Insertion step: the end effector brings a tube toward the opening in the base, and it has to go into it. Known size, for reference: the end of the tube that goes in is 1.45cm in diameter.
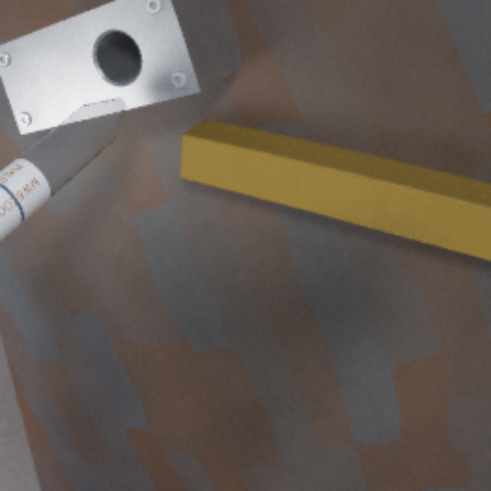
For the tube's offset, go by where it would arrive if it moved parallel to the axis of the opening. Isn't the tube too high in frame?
No
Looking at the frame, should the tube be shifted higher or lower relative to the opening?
Higher
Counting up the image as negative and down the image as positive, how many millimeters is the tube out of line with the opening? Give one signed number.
+13.7 mm
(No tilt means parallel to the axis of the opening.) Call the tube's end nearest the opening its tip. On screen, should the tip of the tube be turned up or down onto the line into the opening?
down
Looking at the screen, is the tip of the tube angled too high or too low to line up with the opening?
Too high
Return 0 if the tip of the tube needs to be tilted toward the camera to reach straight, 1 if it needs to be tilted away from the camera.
1
